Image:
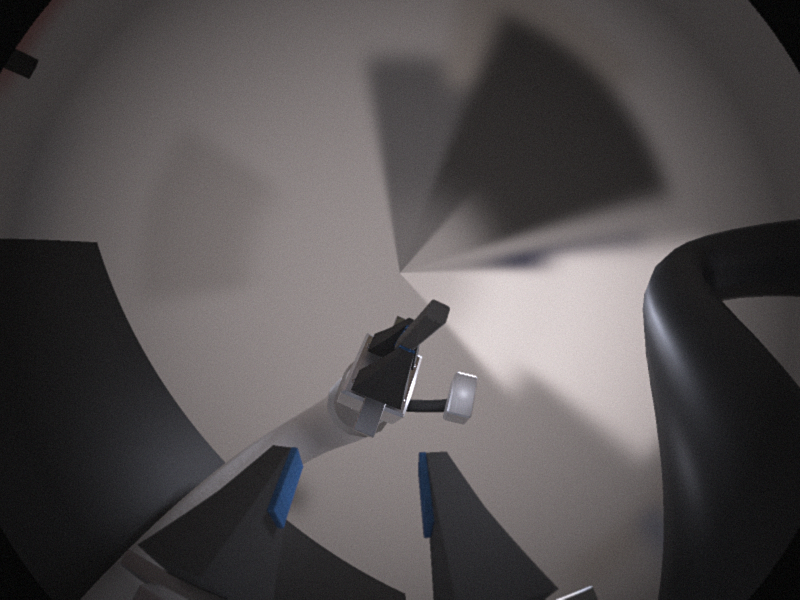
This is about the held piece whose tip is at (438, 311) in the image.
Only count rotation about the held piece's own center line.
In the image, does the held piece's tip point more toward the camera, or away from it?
toward
